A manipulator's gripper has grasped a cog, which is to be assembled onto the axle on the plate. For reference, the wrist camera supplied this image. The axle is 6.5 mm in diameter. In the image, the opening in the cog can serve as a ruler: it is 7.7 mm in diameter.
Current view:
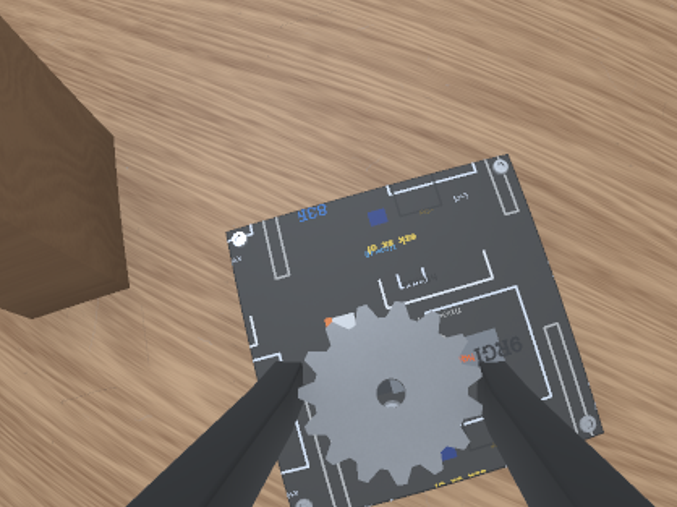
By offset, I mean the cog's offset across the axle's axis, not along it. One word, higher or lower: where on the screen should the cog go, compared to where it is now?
lower
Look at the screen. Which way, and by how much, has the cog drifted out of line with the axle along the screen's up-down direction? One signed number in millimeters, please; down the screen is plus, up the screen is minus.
-4.9 mm
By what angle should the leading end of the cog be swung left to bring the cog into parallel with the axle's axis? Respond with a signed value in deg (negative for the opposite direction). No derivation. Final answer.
-2
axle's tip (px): x=392, y=411
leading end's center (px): x=391, y=393
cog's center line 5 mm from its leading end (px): x=391, y=393
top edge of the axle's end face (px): x=392, y=403
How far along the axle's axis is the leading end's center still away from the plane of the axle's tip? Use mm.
Unclear when looking along the axis: about 0 to 9 mm. A look from the side would help.
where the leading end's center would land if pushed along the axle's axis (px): x=391, y=394
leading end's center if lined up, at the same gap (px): x=391, y=411
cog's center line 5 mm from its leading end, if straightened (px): x=390, y=392
